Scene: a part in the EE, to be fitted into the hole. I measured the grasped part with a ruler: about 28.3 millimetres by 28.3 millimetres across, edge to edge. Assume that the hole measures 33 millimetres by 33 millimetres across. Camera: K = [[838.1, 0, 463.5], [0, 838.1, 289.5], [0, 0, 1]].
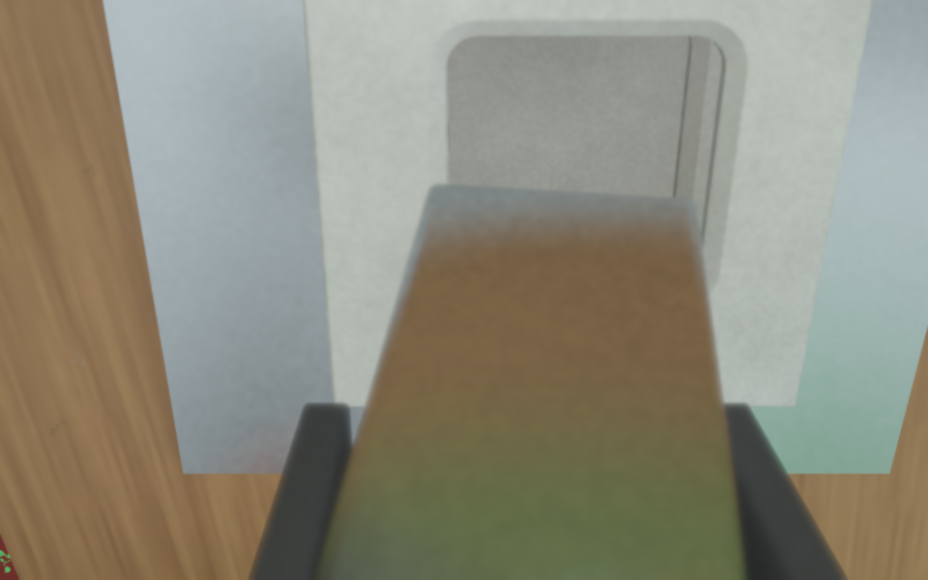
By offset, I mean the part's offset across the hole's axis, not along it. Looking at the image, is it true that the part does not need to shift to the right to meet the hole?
No
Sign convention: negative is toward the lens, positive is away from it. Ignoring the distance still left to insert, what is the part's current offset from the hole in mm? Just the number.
8.3
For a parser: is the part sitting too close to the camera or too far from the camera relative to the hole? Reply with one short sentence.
It is too far from the camera.
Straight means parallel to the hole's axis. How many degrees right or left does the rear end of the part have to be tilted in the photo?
12° right.
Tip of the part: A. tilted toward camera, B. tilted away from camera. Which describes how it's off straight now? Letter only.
A
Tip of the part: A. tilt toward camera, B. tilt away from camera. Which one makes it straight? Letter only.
B
